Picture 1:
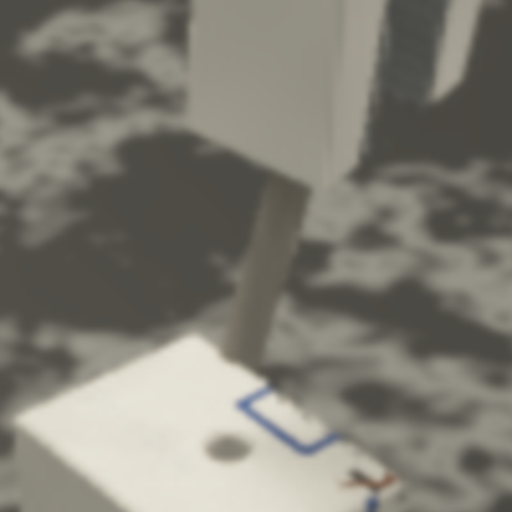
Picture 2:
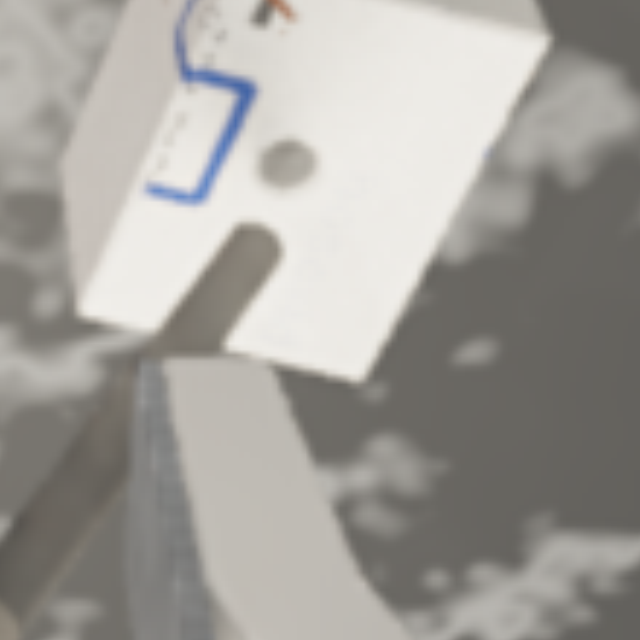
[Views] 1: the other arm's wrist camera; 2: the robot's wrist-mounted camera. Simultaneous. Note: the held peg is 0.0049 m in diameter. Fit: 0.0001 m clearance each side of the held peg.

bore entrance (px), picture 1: x=227, y=445
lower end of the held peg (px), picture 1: x=237, y=363
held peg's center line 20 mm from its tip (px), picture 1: x=289, y=187
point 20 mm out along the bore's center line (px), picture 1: x=228, y=295
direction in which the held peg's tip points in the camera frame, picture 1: [-0.29, 0.93, 0.21]
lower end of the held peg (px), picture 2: x=256, y=245
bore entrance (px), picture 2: x=288, y=168
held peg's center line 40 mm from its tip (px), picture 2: x=20, y=572
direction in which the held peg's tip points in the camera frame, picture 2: [0.51, -0.49, 0.71]
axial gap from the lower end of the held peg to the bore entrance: 9 mm
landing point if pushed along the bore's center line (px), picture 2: x=242, y=180
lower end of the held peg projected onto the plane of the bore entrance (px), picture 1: x=237, y=425

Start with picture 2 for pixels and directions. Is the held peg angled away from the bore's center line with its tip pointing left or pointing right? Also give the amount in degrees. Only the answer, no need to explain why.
right, 29°

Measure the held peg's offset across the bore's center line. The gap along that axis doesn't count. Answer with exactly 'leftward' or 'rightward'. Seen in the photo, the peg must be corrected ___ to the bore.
rightward

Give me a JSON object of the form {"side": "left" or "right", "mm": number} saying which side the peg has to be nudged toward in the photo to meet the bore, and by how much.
{"side": "right", "mm": 4}

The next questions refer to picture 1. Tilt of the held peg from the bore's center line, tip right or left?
left
